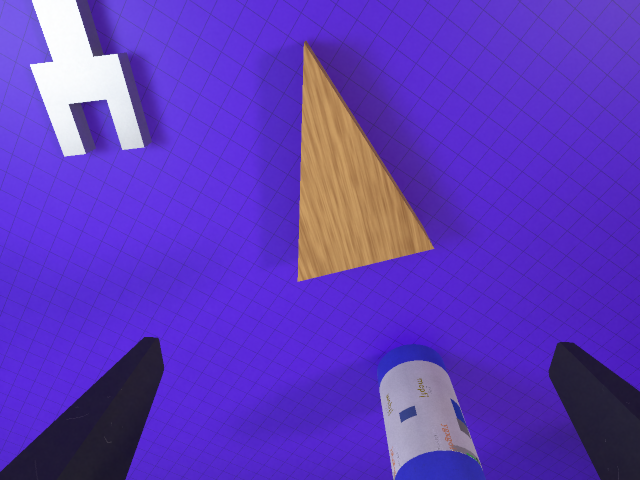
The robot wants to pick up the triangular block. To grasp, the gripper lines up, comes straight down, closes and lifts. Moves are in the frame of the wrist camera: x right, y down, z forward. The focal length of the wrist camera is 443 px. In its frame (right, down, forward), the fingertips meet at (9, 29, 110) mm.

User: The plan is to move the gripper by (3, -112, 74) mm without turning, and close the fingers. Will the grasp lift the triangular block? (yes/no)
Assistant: yes

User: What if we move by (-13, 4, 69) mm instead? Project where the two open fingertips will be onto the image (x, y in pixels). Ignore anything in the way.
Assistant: (191, 318) and (431, 321)

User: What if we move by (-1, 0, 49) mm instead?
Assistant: (206, 317) and (476, 321)

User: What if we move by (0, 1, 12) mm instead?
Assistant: (175, 346) and (528, 351)

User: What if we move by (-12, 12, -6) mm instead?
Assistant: (102, 411) and (517, 416)

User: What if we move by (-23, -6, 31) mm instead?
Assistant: (123, 308) and (429, 312)
